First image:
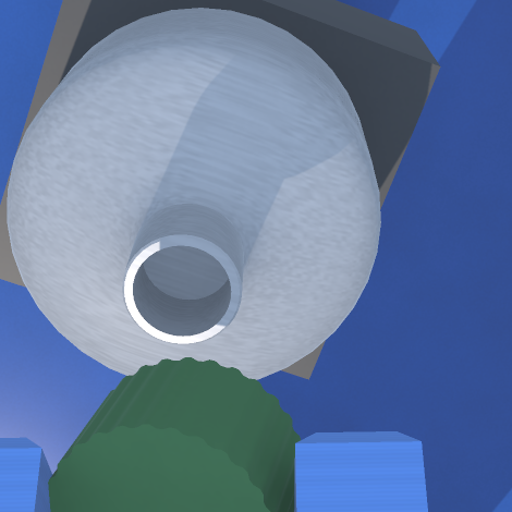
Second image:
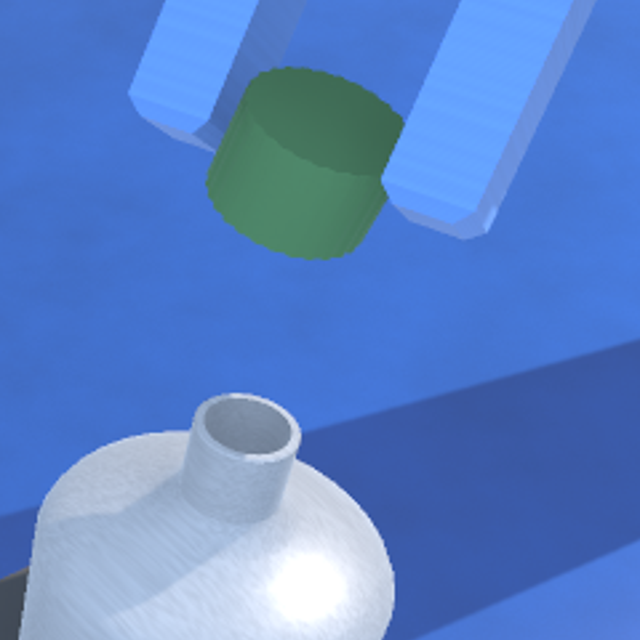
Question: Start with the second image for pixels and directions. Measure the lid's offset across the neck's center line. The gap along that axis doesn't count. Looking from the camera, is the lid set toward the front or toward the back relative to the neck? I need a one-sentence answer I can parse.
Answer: It is set toward the back.

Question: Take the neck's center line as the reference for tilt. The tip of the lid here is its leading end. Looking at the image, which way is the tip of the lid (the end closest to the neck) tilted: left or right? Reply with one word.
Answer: left

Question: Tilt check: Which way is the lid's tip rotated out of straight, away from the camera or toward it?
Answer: The tip is rotated 3.8° away from the camera.

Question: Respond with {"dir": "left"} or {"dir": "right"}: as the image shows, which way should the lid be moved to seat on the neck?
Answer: {"dir": "right"}

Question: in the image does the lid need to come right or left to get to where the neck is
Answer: right
